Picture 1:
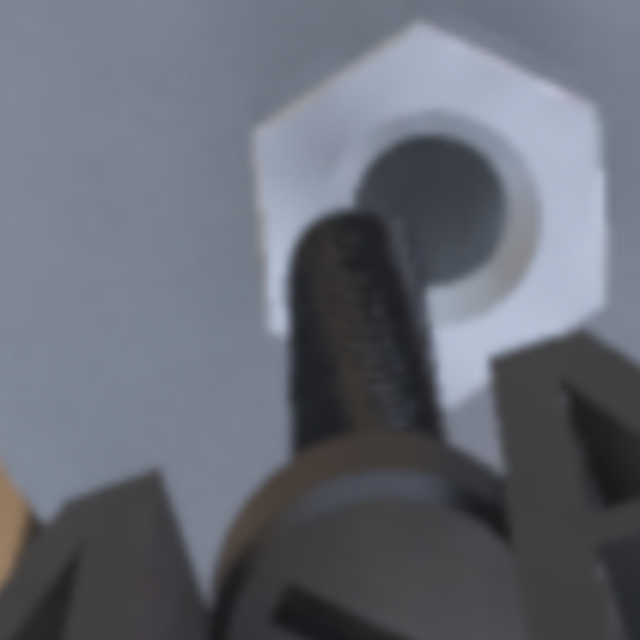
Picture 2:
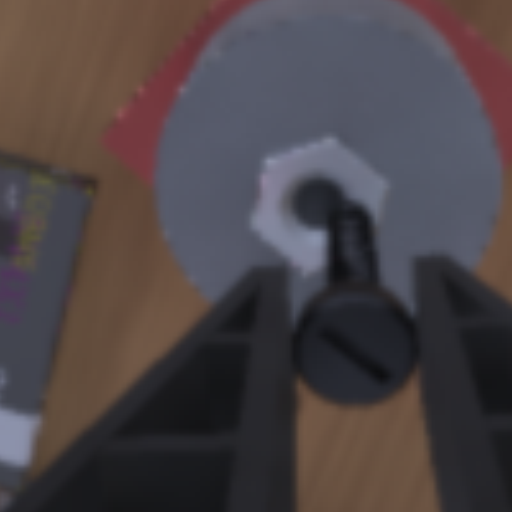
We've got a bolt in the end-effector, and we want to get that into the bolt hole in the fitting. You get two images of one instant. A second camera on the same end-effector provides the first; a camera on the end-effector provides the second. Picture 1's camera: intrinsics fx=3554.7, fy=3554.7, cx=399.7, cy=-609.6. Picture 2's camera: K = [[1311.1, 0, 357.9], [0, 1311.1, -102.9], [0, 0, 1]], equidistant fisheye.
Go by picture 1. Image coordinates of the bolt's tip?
(353, 270)
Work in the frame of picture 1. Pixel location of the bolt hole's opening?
(431, 219)
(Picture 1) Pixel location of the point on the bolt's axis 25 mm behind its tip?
(367, 422)
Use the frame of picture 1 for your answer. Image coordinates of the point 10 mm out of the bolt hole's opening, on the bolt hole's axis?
(439, 271)
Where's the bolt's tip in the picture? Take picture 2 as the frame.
(350, 223)
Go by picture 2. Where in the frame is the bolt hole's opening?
(319, 207)
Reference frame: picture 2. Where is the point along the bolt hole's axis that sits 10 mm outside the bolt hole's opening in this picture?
(319, 226)
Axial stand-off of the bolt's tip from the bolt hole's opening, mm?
7.1 mm
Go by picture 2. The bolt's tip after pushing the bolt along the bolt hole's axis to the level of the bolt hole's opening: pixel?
(349, 210)
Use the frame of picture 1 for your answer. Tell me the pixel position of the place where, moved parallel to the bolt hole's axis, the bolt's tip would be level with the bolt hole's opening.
(350, 234)
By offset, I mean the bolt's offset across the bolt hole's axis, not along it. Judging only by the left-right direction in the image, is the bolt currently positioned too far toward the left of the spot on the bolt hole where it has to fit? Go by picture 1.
Yes
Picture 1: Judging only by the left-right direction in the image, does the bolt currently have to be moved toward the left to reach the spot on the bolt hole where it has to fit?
No
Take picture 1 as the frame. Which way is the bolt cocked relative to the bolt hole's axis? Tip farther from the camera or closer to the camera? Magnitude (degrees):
0 deg
